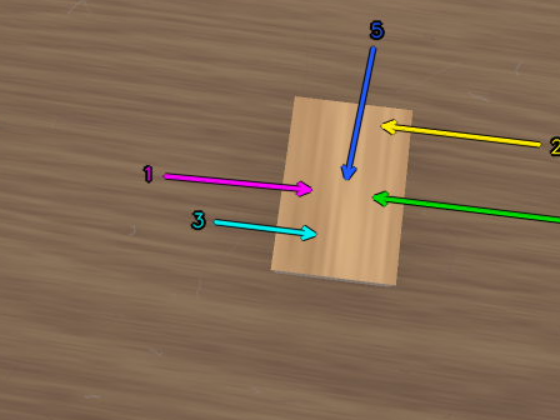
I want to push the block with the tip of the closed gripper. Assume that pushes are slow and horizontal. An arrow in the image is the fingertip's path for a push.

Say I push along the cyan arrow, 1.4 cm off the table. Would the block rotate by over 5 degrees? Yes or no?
Yes

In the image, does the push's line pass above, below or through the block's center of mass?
Below it
